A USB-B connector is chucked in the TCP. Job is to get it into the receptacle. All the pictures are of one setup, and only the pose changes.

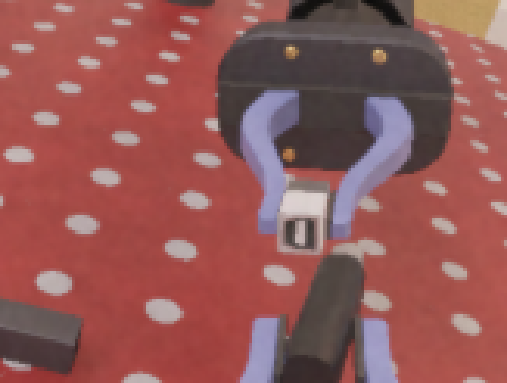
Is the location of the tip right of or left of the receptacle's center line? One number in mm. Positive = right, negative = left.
+12.8

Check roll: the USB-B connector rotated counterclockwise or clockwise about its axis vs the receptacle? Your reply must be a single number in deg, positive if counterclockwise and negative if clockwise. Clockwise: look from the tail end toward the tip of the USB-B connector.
+1

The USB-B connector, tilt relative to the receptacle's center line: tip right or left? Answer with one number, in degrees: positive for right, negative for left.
+5

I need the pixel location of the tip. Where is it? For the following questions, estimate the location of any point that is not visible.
[348, 257]

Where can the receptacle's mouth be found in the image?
[300, 233]

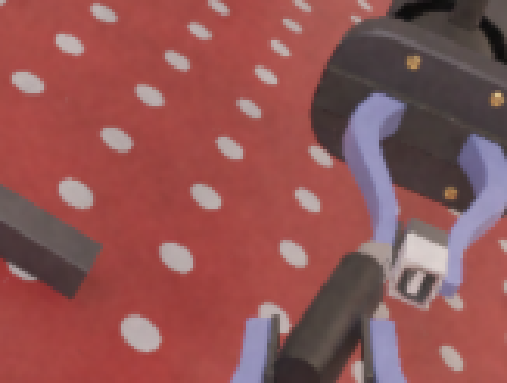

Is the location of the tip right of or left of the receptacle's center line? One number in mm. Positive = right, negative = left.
-10.4

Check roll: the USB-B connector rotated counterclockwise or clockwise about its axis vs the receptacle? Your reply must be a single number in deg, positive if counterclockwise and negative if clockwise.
+20

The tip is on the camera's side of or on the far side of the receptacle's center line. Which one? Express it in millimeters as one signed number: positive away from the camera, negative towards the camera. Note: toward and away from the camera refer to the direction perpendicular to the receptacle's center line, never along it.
-6.6

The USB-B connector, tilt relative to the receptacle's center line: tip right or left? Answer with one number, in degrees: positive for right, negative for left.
+10

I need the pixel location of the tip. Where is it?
[376, 256]

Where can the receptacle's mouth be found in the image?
[415, 284]

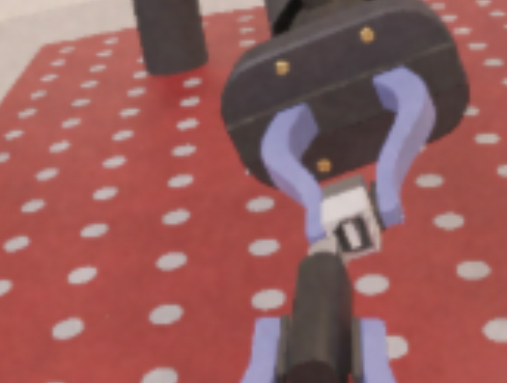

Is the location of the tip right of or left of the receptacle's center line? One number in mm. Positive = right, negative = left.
-6.0

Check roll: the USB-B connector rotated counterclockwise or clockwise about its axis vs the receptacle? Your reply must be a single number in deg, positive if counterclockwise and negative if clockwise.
-2

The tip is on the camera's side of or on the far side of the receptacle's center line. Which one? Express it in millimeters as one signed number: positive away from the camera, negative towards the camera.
+3.9

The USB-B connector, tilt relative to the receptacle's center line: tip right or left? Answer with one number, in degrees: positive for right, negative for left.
+2

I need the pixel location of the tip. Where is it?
[327, 253]

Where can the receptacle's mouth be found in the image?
[352, 236]

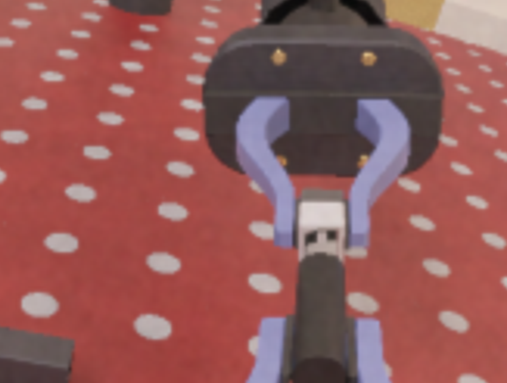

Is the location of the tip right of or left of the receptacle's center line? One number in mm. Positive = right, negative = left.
0.0

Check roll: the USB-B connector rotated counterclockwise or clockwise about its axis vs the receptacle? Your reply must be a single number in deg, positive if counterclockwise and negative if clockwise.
0

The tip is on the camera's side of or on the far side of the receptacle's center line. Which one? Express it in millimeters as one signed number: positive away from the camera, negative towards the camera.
0.0

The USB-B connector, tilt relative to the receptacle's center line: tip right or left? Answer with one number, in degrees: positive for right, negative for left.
0

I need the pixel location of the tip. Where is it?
[321, 256]

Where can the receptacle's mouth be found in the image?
[321, 245]

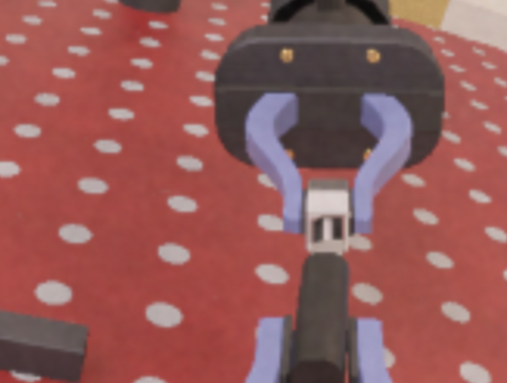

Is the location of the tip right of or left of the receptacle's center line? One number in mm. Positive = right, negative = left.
+0.2

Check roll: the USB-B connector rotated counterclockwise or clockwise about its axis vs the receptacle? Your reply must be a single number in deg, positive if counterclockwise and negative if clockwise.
0

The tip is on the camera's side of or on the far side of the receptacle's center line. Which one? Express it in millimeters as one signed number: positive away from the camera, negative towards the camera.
-3.1

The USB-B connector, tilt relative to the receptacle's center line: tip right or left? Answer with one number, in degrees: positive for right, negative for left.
+2

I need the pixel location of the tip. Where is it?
[327, 254]

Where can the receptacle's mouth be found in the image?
[327, 231]

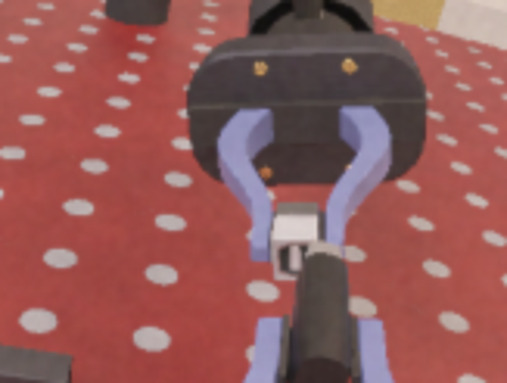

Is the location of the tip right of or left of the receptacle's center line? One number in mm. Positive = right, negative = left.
+6.4

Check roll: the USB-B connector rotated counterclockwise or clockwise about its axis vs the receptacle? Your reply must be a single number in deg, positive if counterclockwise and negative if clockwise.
-18

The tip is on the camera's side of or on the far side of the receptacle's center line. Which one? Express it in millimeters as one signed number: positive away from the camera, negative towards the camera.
-4.0

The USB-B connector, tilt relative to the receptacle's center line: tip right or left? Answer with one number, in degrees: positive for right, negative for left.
0

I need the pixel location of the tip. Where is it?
[321, 256]

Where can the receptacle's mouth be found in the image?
[295, 259]

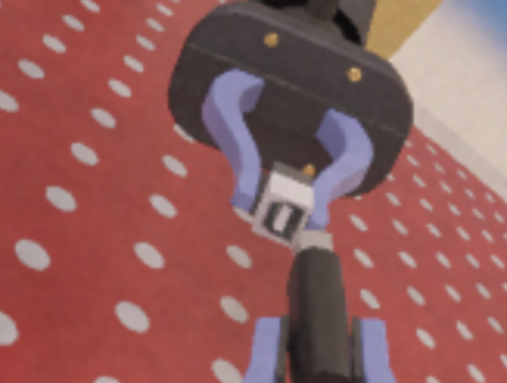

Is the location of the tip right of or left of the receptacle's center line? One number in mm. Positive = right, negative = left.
+7.1

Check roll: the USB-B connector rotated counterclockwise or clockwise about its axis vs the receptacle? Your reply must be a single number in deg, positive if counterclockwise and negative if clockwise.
+8

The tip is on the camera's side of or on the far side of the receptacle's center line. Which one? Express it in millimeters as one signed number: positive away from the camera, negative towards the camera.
+4.5

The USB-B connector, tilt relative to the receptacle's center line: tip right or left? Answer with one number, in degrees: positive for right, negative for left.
-3

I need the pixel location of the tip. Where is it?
[311, 243]

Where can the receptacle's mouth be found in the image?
[282, 219]

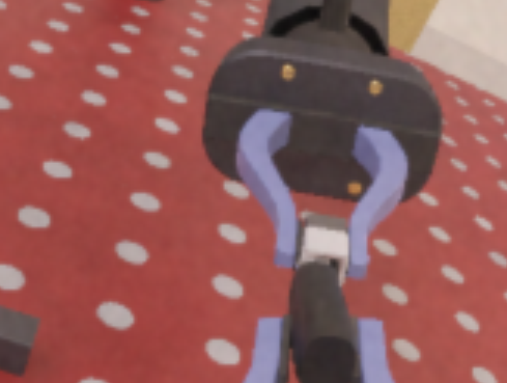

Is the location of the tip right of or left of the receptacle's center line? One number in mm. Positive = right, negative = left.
-3.2

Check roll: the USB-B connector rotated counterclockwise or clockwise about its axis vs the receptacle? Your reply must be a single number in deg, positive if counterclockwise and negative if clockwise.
-2

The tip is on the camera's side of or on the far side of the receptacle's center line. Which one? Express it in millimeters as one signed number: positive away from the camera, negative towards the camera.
-3.2

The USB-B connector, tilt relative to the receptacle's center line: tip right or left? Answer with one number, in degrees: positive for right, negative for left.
-4

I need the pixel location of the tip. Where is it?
[309, 274]

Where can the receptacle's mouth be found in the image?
[322, 272]
